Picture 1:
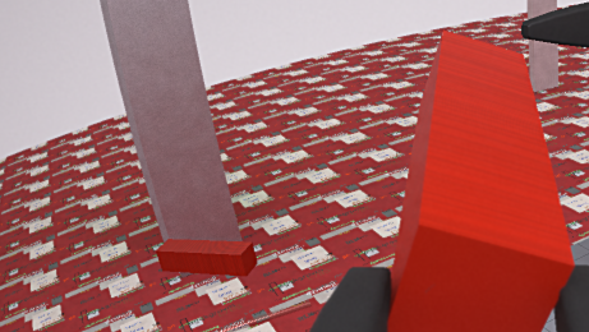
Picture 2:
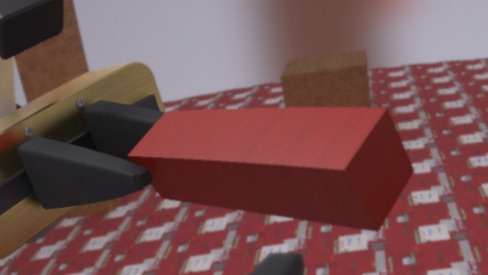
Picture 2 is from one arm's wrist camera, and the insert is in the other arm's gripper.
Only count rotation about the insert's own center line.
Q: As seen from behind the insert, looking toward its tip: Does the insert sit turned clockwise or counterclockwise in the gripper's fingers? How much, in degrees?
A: 18° clockwise
